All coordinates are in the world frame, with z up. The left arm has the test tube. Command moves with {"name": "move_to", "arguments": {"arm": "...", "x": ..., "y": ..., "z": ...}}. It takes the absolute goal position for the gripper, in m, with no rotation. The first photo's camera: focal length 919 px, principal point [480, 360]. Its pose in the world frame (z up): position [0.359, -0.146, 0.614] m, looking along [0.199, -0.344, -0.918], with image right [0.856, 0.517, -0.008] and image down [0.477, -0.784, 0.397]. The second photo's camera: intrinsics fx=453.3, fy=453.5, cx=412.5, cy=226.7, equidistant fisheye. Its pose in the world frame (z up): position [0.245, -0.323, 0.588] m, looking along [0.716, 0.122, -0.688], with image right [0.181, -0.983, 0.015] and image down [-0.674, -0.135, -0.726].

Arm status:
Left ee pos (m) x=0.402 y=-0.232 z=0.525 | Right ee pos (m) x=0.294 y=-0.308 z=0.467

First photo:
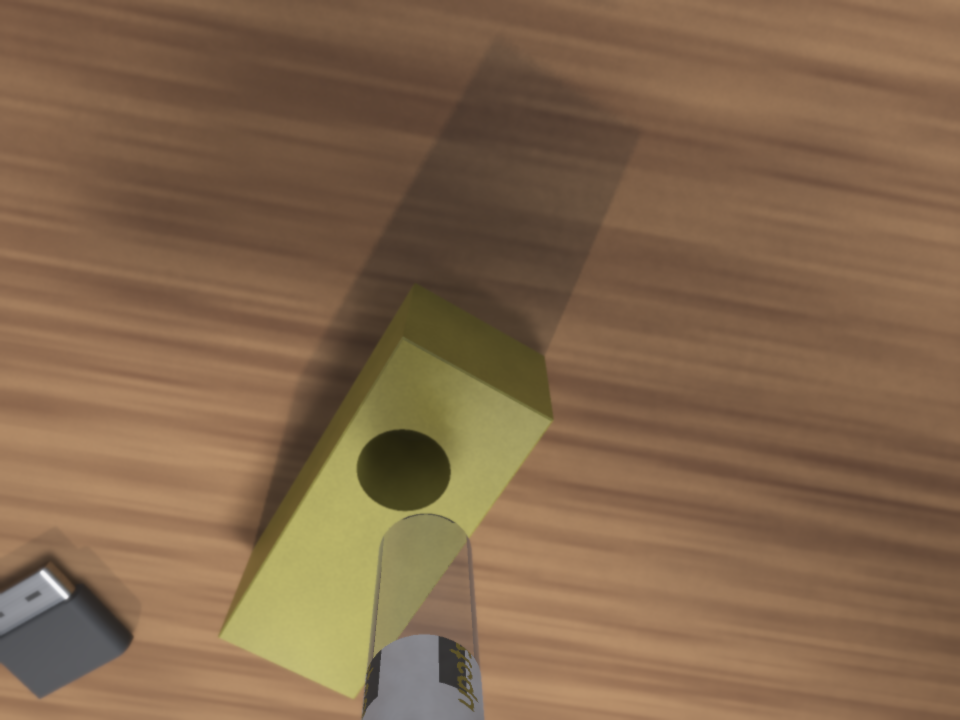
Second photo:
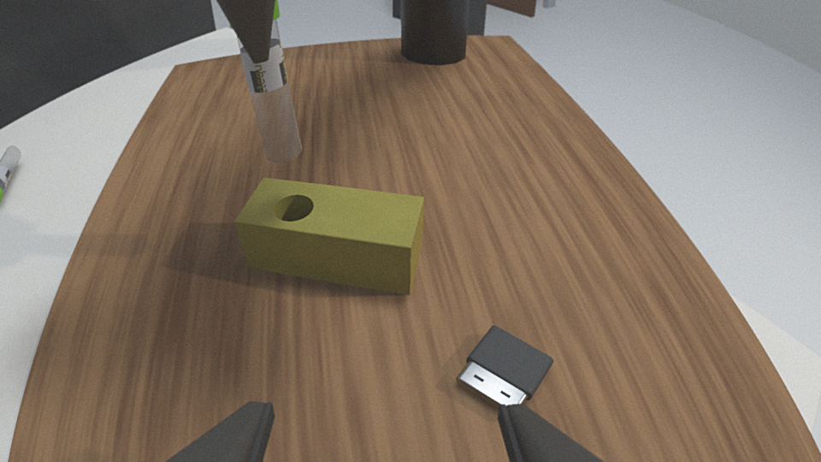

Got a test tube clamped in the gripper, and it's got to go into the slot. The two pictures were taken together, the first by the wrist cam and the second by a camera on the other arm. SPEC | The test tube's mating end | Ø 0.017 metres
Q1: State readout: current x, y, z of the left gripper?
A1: x=0.402 y=-0.232 z=0.525
